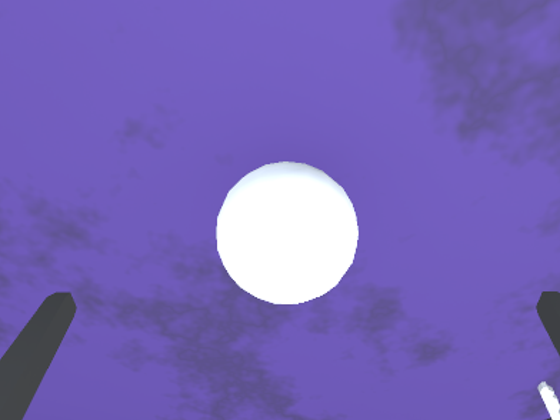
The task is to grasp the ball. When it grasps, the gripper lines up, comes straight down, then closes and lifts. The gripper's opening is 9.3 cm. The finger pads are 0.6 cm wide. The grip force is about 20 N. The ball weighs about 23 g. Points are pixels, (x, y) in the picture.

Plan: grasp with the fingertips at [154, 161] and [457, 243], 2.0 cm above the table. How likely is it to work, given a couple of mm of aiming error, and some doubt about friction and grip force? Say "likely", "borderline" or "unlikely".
borderline
